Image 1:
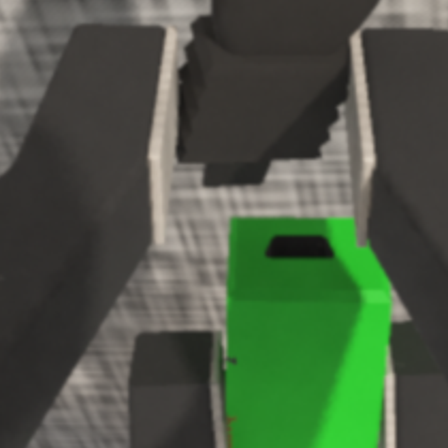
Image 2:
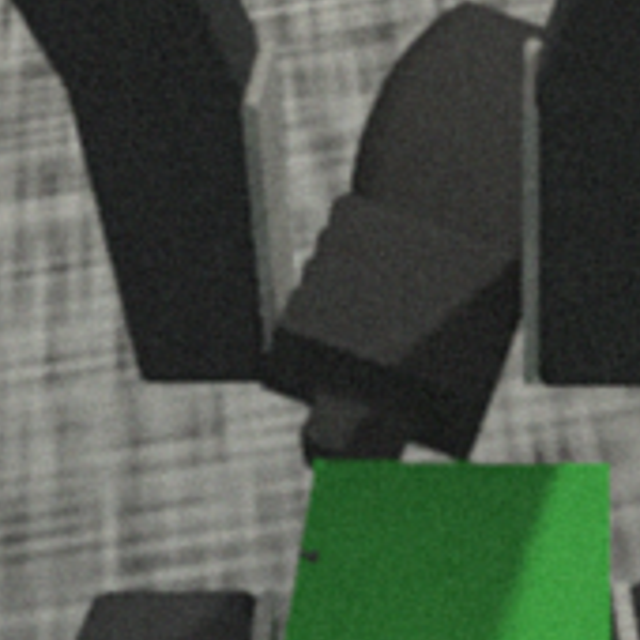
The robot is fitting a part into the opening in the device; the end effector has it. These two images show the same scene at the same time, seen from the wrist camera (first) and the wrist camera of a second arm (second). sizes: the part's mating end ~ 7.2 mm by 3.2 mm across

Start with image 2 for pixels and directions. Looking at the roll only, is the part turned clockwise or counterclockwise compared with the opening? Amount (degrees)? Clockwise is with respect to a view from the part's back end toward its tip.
Counterclockwise, 15.9°
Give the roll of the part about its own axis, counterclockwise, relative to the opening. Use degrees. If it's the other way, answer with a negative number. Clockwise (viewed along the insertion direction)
15.9
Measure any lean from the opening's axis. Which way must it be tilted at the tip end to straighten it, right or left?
right
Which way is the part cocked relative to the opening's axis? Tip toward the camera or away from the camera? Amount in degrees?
Away, 13.7°
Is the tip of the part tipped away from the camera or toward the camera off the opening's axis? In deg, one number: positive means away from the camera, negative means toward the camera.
13.7
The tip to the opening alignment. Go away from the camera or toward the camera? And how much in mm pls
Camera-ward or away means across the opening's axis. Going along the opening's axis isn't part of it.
Toward, 1.7 mm
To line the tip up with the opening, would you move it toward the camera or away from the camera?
Toward
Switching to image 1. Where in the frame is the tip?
[230, 175]
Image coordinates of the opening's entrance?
[299, 246]
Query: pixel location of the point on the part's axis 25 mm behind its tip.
[287, 14]
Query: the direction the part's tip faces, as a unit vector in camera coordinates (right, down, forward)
[-0.24, 0.68, 0.69]
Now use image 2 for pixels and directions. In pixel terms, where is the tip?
[343, 467]
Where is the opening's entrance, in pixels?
[451, 550]
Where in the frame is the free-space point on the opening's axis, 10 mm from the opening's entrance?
[459, 459]
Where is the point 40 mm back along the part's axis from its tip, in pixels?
[496, 102]
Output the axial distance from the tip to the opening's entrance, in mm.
9.7 mm
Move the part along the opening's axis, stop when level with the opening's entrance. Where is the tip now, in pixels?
[329, 557]
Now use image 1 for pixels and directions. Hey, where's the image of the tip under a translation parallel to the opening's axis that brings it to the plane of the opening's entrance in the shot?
[230, 241]
